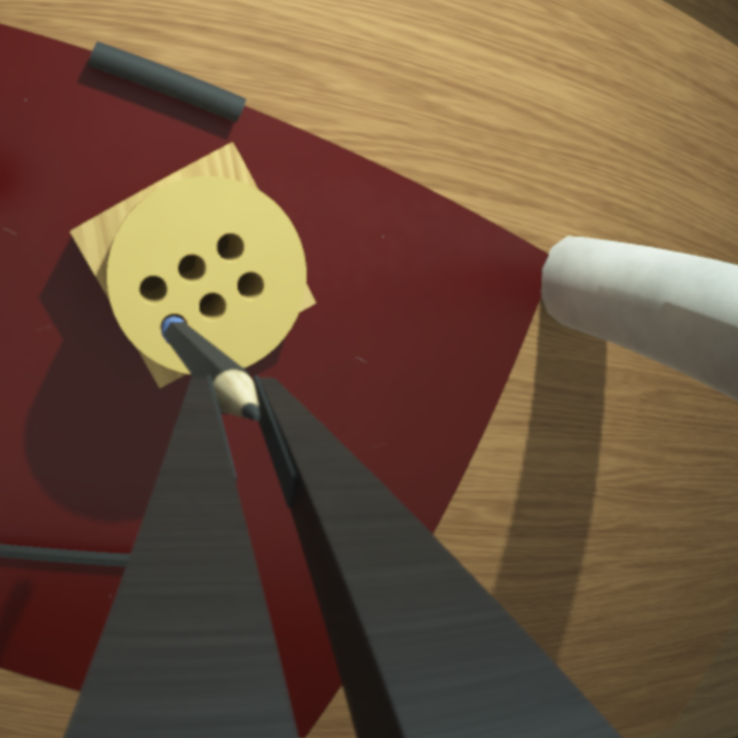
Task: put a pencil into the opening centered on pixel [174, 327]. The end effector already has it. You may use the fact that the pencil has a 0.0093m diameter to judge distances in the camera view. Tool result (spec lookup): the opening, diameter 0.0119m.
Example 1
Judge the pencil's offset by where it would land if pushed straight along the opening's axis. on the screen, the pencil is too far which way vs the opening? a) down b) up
b

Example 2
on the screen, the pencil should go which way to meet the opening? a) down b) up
a

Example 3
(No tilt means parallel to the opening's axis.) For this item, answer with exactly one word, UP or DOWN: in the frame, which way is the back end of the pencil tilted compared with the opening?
UP

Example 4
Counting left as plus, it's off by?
4 mm
